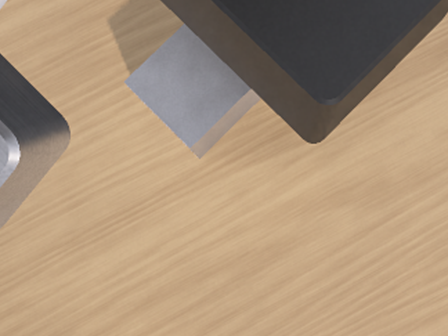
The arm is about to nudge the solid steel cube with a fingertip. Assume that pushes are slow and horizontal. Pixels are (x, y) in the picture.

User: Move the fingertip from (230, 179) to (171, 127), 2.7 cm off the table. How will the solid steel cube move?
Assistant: It slides, and turns clockwise by about 30° (seen from above).
